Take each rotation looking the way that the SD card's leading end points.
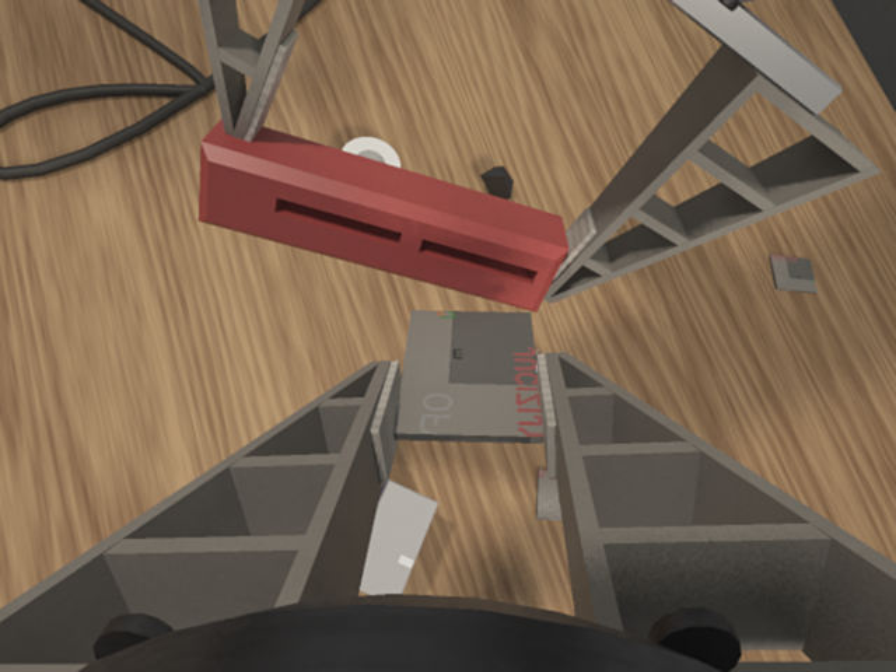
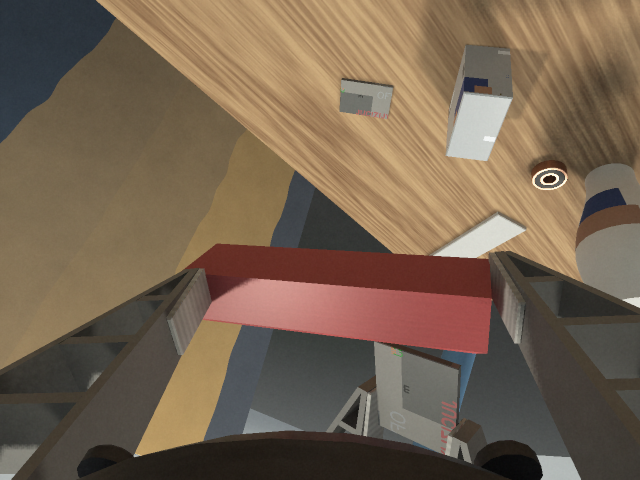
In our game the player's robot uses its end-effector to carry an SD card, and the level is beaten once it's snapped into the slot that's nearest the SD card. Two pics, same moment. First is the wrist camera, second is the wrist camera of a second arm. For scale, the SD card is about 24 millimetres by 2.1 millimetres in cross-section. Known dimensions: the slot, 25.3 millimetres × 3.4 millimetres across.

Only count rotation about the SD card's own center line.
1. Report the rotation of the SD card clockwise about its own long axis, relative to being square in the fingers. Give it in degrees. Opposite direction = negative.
+5.4
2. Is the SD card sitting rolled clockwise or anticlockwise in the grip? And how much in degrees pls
5.4° clockwise
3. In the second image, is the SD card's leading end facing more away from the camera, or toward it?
Toward
